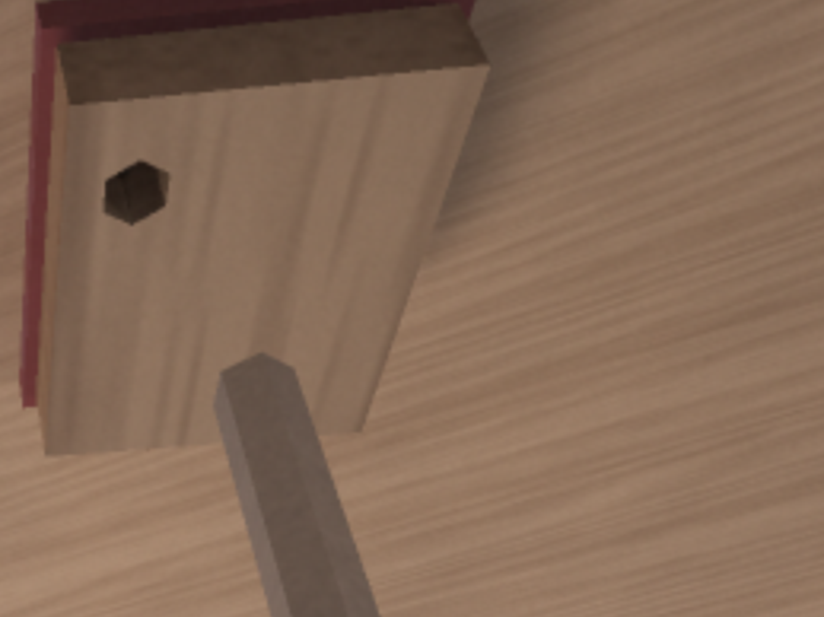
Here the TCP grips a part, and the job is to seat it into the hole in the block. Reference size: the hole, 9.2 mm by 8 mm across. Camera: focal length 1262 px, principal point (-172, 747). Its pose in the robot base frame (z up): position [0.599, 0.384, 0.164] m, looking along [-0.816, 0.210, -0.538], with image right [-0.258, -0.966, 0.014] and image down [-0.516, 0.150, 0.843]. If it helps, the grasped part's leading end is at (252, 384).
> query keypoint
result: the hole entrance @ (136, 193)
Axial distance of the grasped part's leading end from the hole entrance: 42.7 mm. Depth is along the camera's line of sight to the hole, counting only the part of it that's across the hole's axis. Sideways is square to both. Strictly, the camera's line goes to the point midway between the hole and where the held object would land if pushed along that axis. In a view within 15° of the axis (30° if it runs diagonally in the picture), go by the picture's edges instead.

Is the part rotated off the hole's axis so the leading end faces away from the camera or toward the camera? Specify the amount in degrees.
away, 6°

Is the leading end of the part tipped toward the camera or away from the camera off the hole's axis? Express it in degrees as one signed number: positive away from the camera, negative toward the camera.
6

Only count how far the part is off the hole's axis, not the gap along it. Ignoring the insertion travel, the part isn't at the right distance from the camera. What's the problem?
It's too close to the camera.

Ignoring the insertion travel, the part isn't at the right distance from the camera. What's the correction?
Move it farther from the camera.

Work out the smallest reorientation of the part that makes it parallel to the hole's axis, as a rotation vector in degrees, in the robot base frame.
[0, -6, 0]

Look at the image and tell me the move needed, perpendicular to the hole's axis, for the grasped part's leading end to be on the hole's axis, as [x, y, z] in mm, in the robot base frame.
[-5.4, 6.0, 0.0]

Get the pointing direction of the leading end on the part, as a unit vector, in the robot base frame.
[-0.10, -0.01, -0.99]

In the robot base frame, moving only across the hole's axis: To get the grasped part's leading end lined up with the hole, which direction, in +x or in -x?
-x

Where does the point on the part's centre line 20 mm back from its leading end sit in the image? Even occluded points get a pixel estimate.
(292, 514)

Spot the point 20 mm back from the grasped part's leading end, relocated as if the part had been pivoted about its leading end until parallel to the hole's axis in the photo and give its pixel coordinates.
(293, 529)

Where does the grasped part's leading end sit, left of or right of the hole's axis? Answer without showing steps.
right

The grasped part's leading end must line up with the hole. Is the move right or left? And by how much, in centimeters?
left, 0.7 cm

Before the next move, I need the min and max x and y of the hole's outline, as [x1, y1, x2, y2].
[102, 161, 169, 223]

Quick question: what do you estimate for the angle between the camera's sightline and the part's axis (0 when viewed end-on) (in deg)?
39°

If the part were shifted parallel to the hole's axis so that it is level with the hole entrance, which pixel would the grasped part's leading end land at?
(183, 142)
